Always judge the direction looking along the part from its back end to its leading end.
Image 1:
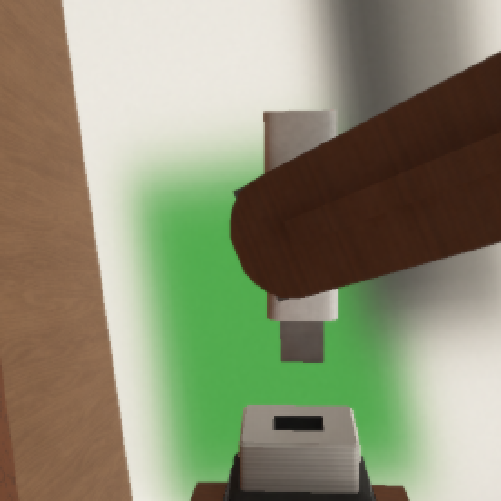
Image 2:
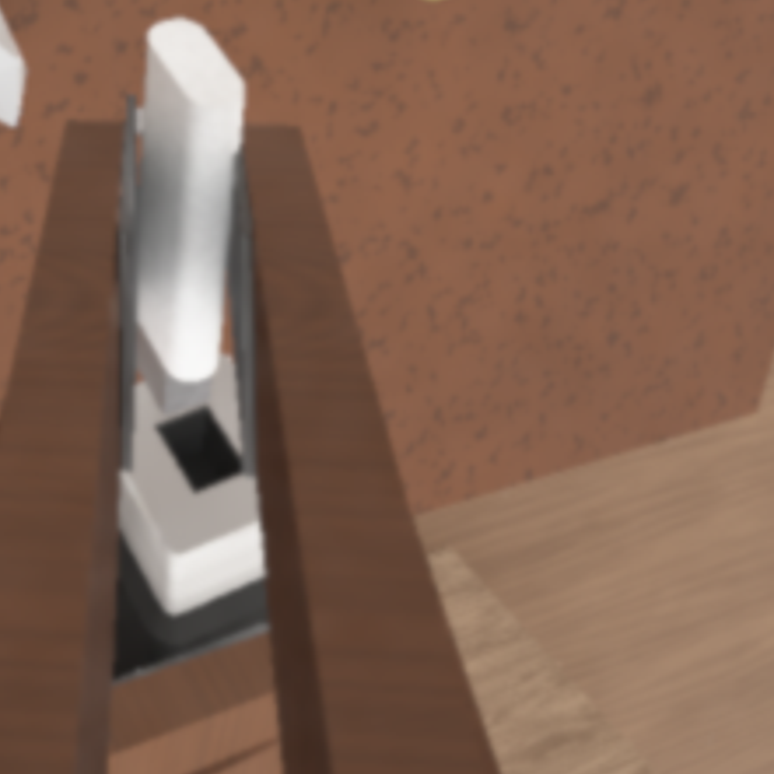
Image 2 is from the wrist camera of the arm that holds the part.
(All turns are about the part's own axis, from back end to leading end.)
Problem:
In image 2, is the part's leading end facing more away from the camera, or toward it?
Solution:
Away
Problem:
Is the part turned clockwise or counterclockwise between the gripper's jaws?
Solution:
Counterclockwise
